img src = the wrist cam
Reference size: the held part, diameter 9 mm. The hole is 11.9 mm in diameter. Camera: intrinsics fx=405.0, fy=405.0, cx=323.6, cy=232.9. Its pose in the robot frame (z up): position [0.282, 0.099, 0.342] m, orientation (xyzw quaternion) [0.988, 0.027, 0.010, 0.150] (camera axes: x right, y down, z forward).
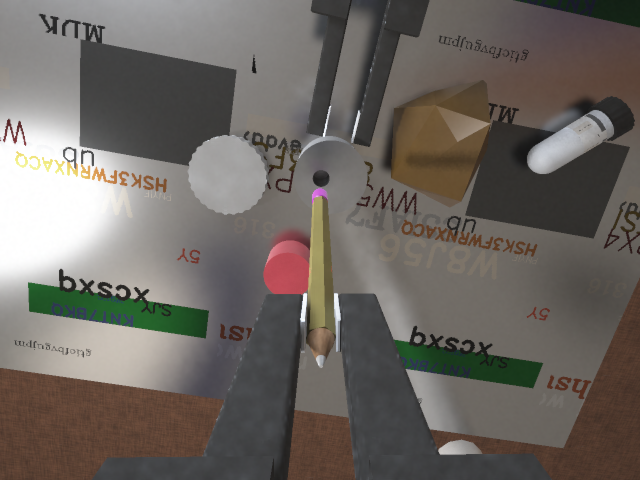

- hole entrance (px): [321, 178]
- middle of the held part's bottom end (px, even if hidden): [320, 195]
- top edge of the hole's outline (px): [321, 170]
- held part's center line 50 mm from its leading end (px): [320, 225]
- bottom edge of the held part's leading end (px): [320, 200]
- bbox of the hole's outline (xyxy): [312, 170, 329, 186]
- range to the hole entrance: 28.6 cm
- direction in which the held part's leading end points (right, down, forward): [-0.01, -0.38, 0.93]
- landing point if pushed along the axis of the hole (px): [319, 182]
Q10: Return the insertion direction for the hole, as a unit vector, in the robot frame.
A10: [0.00, 0.00, -1.00]
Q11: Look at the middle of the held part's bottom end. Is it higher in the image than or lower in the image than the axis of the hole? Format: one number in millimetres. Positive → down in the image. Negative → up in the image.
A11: 2.6
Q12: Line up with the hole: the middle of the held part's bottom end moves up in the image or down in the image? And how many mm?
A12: up, 2.6 mm
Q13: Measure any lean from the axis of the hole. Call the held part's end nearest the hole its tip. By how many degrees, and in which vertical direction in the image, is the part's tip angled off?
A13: 5° up
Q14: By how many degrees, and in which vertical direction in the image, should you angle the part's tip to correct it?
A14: 5° down
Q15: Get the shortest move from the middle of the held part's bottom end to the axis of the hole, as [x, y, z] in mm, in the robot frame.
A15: [0.8, 2.6, 0.0]
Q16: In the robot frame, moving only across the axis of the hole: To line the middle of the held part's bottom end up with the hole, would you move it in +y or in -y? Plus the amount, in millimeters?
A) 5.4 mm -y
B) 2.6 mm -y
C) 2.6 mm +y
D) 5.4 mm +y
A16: C
